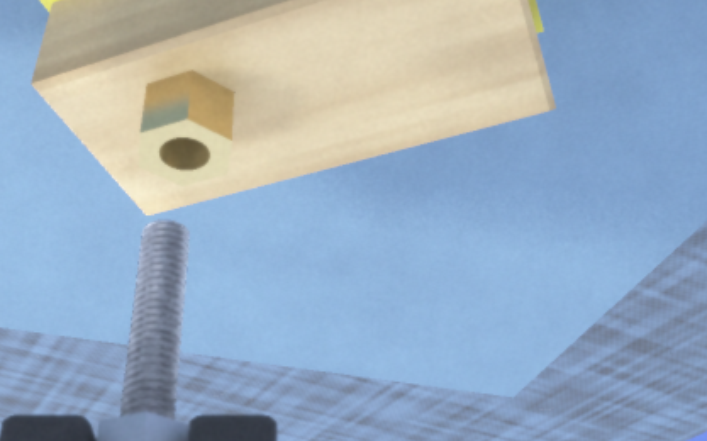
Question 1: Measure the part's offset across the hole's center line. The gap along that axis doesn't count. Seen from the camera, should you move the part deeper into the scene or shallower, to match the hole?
Deeper

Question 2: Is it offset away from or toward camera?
Toward

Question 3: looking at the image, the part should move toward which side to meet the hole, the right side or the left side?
the right side
